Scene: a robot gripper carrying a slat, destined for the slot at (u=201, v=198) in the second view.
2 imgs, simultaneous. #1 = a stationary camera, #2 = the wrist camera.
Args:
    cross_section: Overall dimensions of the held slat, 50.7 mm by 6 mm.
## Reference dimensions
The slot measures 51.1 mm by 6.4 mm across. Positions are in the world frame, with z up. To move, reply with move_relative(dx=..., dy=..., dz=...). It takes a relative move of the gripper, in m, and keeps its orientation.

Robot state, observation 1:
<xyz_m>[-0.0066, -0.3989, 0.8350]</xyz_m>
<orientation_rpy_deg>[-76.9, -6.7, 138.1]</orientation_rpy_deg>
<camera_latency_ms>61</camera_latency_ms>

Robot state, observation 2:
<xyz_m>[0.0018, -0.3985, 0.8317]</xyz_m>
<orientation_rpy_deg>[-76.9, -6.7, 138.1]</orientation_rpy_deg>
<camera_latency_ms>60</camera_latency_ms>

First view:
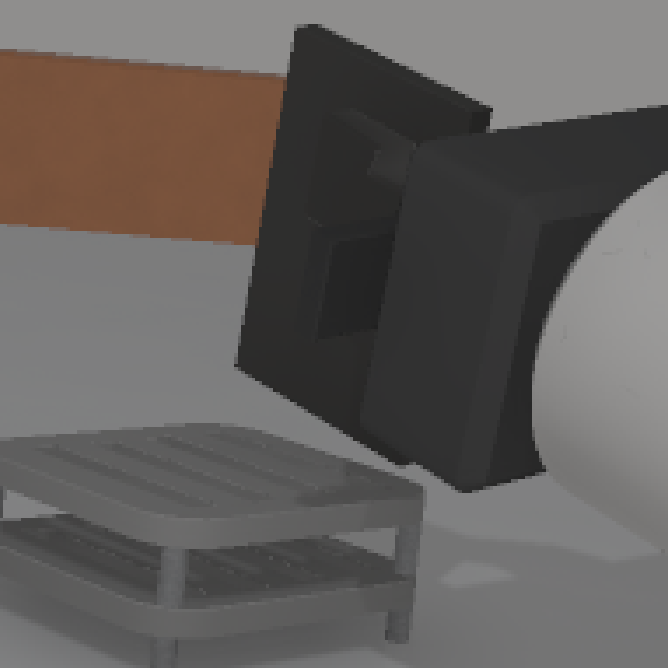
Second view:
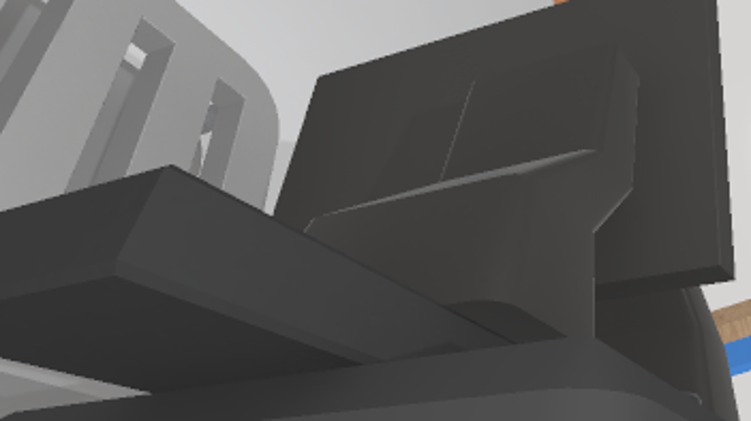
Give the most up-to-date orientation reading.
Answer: [-76.9, -6.7, 138.1]
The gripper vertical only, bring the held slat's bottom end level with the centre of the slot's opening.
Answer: move_relative(dx=0.0000, dy=0.0000, dz=-0.0088)
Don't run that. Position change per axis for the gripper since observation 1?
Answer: [0.0084, 0.0004, -0.0033]
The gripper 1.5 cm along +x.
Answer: move_relative(dx=0.0150, dy=0.0000, dz=0.0000)
